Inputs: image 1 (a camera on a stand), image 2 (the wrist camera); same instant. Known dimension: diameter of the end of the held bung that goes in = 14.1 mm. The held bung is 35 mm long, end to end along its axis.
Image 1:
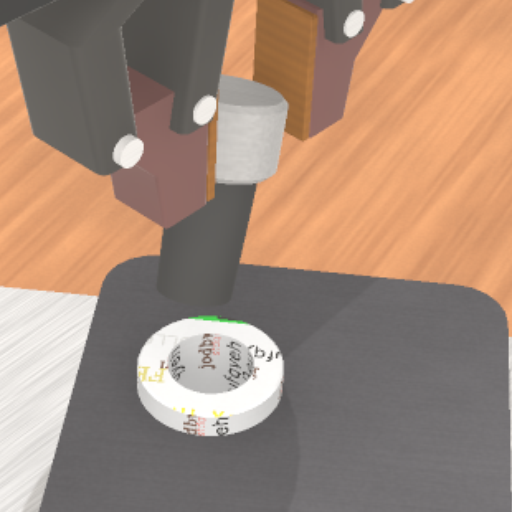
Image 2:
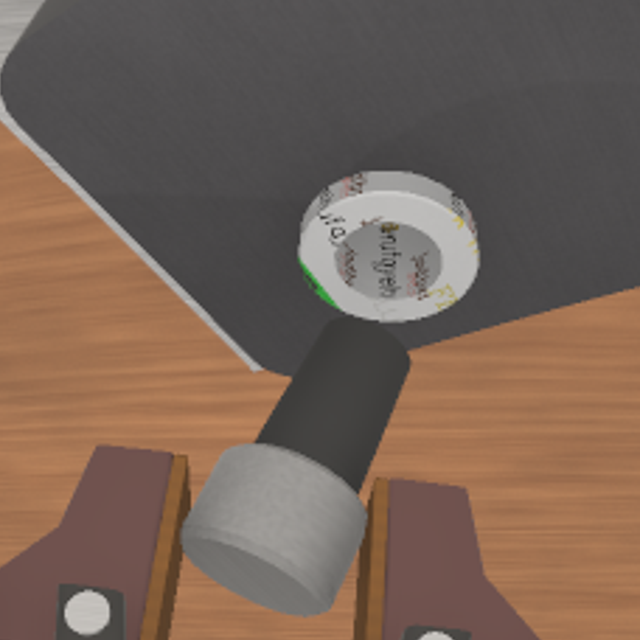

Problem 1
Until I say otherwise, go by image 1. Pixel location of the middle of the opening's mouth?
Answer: (211, 363)

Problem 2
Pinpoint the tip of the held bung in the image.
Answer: (193, 291)

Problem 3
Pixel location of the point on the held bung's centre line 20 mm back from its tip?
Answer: (213, 177)

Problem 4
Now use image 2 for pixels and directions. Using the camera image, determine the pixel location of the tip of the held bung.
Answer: (365, 350)

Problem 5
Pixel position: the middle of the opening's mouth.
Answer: (388, 262)

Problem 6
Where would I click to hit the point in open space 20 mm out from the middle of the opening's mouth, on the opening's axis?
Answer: (385, 376)

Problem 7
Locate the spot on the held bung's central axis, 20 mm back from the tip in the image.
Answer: (304, 472)

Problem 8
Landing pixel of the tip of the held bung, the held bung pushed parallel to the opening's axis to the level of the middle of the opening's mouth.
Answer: (368, 291)

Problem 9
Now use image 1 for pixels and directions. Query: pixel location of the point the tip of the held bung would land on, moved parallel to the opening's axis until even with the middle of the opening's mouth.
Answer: (192, 340)

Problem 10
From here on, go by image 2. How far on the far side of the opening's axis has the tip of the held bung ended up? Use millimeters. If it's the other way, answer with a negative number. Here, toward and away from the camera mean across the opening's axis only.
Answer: 5.8

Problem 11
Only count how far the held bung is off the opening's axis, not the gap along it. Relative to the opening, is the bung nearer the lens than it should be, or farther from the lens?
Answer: Farther

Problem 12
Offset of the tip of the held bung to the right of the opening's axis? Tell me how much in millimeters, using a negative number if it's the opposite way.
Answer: -2.6

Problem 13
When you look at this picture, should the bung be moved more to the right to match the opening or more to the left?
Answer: right

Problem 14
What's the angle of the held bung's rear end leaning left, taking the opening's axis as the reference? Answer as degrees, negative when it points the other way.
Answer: 19.6

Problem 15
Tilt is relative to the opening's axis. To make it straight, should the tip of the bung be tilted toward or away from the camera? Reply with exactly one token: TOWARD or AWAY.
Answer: AWAY

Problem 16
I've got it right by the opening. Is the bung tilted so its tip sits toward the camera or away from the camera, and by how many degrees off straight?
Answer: Tip toward the camera, 4.8°
